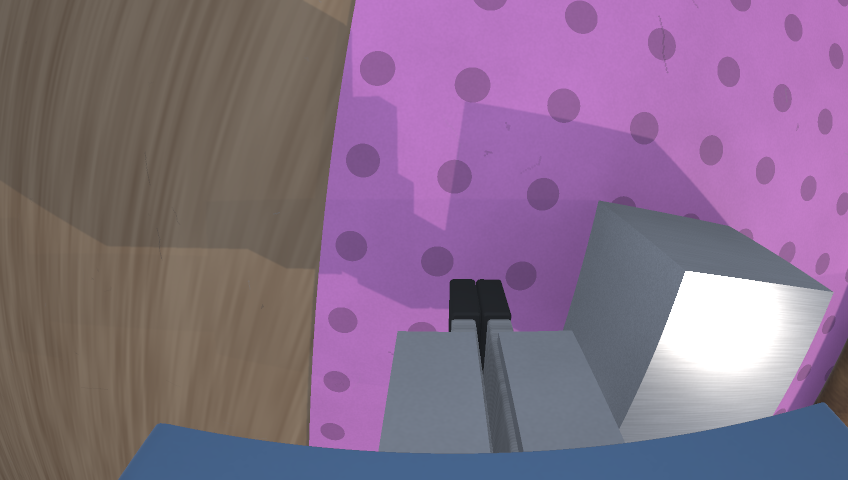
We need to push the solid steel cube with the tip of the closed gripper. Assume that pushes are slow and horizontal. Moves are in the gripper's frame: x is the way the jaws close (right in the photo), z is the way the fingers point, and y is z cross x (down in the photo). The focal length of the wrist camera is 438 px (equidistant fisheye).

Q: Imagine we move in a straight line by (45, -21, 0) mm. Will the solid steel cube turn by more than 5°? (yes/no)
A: yes

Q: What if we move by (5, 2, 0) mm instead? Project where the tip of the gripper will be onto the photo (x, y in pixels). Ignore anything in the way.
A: (491, 322)
